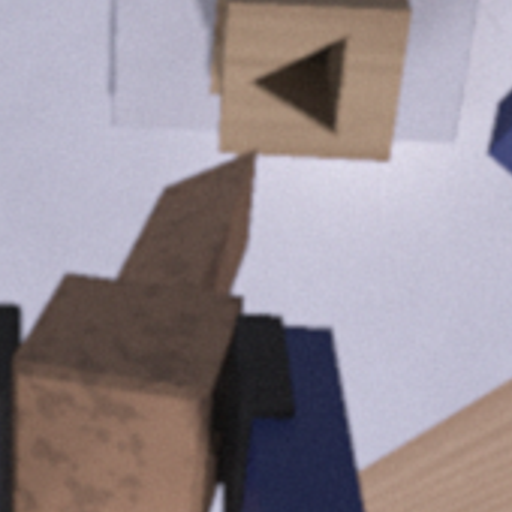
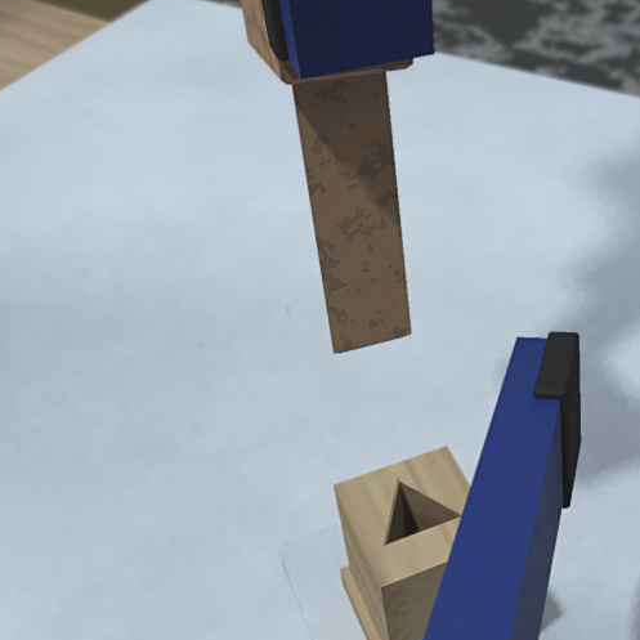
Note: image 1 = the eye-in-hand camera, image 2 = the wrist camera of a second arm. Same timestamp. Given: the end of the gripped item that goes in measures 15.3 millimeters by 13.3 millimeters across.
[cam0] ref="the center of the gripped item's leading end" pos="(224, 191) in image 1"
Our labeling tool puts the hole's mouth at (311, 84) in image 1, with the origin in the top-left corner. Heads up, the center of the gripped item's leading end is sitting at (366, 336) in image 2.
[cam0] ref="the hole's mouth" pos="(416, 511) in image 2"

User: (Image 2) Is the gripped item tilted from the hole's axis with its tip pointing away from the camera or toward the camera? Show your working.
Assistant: Tip at (366, 336)
30 mm back along its center line: (347, 192)
If it were straight, that would be at (348, 205)
The difference has a component of 15.4 px away from the camera
At about 3.28 px/mm, that's 15.4 / 3.28 = 4.7 mm
Its tail end leans asin(4.7 / 30) = 9° that way, so its tip points toward the camera
So: toward
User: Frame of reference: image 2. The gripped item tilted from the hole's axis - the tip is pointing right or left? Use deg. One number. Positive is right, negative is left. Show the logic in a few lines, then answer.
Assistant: Tip at (366, 336)
30 mm back along its center line: (347, 192)
If it were straight, that would be at (348, 205)
The difference has a component of 0.0 px left
At about 5.94 px/mm, that's 0.0 / 5.94 = 0.0 mm
Its tail end leans asin(0.0 / 30) = 0° that way
So: 0
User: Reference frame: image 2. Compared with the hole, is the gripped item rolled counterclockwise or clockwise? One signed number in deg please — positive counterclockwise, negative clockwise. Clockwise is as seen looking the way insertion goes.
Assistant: 0
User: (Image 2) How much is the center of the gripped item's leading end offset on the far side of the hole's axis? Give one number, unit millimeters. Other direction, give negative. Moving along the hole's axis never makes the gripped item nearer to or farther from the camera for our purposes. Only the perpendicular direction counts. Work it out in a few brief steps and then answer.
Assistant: Image 2: tip at (366, 336), hole at (416, 511)
Image 1: tip at (224, 191), hole at (311, 84)
Let g be the gap along the axis, d the offset away from image 2's camera, and s the offset to the right in image 2
s ≈ -5.7 mm
In image 2 it looks 34.7 mm out along the axis: 0.62 g + 0.79 d + 0.02 s = 34.7
In image 1 it looks -14.0 mm across the axis (right is positive): -0.89 d + 0.45 s = -14.0
Solving: g = 39.8 mm, d = 12.8 mm
So: +12.8
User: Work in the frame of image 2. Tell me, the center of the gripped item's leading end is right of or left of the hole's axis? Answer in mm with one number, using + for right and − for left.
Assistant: -5.7
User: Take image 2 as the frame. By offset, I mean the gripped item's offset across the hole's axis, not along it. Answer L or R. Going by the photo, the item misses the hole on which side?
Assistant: L
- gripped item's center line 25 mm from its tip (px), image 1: (193, 261)
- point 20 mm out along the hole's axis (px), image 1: (316, 130)
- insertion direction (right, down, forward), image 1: [0.12, -0.54, 0.84]
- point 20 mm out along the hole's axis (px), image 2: (409, 450)
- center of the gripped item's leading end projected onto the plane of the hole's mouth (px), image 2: (384, 470)
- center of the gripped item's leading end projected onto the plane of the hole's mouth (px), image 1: (227, 92)
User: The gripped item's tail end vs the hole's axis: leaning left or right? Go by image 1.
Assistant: left
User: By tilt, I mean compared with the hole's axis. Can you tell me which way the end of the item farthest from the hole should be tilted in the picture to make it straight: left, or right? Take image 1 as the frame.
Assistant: Right
